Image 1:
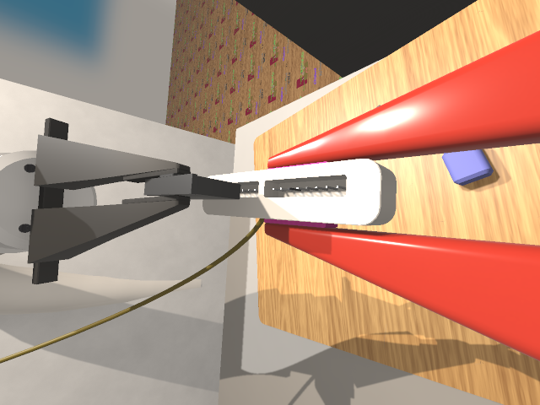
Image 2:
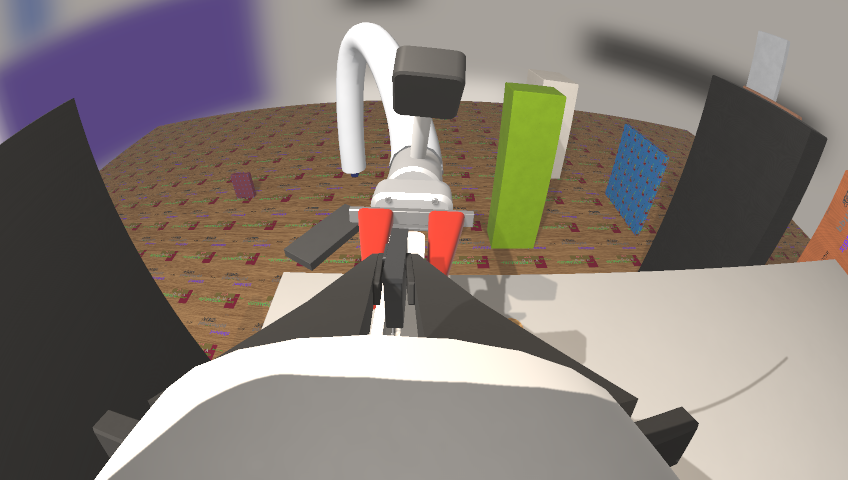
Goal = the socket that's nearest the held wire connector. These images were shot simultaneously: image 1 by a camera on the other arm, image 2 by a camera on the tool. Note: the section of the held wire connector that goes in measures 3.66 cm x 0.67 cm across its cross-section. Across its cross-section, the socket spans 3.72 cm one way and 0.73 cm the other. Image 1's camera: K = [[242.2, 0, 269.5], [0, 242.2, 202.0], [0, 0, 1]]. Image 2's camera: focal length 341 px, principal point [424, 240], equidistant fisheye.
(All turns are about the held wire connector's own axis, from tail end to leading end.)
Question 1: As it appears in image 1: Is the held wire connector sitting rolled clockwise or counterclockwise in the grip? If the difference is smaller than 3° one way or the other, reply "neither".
Clockwise
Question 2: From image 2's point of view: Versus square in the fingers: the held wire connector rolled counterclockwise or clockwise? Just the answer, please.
Clockwise
